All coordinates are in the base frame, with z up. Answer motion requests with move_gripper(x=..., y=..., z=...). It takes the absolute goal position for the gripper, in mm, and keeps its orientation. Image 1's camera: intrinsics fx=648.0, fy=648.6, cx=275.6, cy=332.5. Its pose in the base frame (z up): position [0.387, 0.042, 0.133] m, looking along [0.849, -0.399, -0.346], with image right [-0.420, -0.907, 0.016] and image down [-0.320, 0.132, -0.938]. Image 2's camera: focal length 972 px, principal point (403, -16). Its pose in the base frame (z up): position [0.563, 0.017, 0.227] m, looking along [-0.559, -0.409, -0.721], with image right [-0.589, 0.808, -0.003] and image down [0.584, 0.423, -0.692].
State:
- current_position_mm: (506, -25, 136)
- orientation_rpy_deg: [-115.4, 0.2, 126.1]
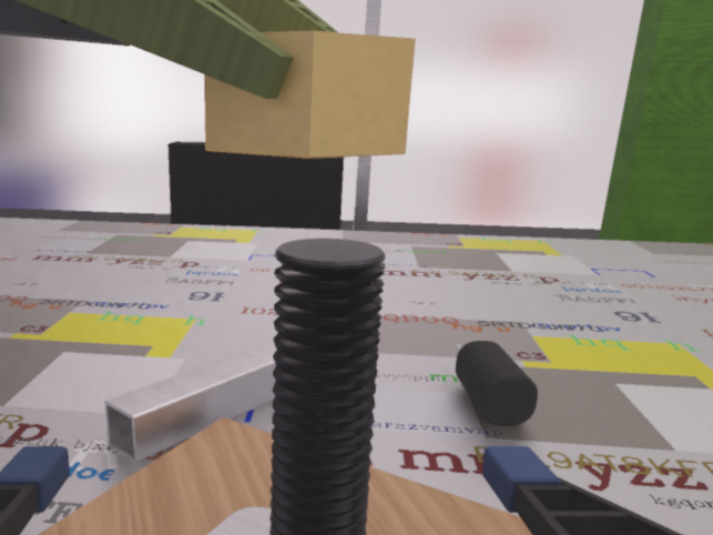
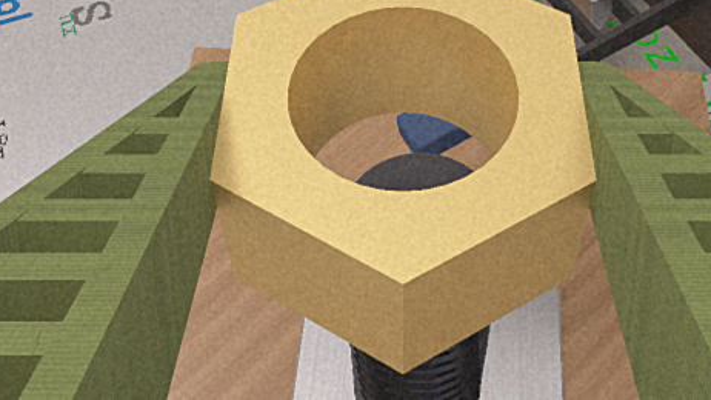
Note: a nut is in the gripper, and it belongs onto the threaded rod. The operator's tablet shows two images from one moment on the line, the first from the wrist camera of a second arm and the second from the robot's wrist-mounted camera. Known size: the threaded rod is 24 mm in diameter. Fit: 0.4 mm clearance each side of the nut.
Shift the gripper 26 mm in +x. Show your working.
Now at (506, -25, 136)
Move by (26, 0, 0)
x: 506 + 26 = 532
y: -25 + 0 = -25
z: 136 + 0 = 136
So: move_gripper(x=532, y=-25, z=136)
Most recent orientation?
[-115.4, 0.2, 126.1]
